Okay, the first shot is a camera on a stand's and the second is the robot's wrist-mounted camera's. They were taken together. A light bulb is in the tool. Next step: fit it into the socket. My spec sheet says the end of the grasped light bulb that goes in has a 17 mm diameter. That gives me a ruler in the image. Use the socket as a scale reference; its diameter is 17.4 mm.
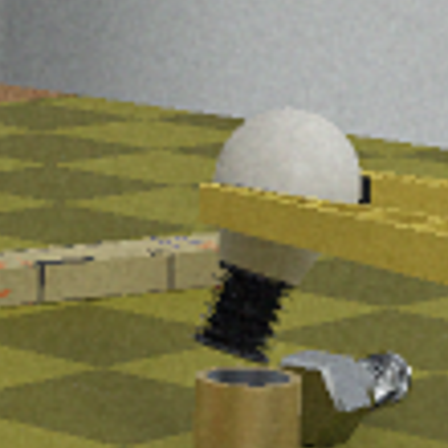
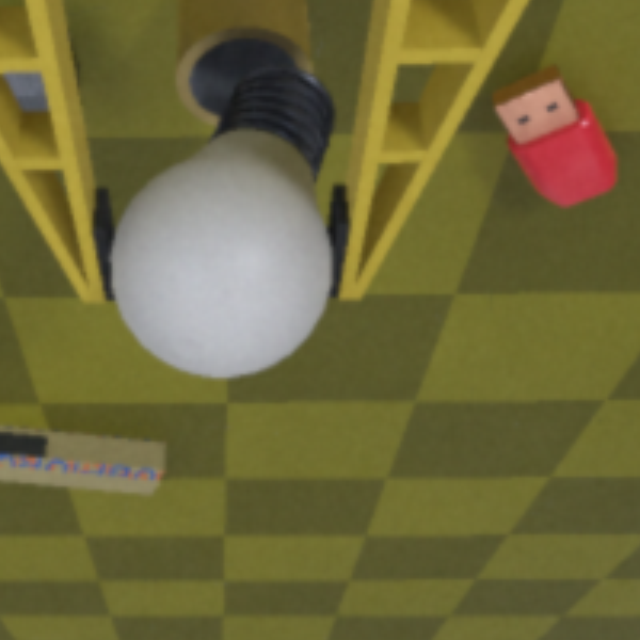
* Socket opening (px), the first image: (248, 376)
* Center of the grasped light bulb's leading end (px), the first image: (230, 352)
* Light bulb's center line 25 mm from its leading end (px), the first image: (270, 233)
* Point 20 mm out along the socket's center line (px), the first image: (253, 279)
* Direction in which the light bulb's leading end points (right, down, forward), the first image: [-0.32, 0.94, 0.13]
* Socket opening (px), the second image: (244, 81)
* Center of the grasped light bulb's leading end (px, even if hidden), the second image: (284, 108)
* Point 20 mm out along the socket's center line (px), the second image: (247, 177)
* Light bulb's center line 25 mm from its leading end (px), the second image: (241, 214)
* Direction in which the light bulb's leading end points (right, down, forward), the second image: [0.29, -0.75, 0.60]
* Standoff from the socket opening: 5.8 mm
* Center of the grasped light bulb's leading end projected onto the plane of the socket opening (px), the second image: (282, 81)
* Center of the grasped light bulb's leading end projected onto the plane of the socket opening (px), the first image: (229, 380)
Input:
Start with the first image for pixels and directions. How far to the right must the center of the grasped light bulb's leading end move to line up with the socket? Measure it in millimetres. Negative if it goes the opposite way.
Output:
3.9
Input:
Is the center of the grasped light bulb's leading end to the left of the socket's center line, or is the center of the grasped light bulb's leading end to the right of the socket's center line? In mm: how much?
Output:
3.9 mm left
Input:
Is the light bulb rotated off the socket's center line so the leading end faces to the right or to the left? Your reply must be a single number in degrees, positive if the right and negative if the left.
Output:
-16
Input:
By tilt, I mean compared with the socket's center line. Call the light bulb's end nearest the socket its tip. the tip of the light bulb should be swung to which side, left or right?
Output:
right
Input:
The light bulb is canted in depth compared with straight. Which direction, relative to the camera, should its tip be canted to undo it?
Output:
Away from the camera
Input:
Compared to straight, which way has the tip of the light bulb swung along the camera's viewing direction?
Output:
Toward the camera
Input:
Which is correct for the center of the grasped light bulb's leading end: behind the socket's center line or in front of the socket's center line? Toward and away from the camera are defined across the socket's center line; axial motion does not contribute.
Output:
In front
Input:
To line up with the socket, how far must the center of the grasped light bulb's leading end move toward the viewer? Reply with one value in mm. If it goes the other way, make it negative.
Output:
-4.6
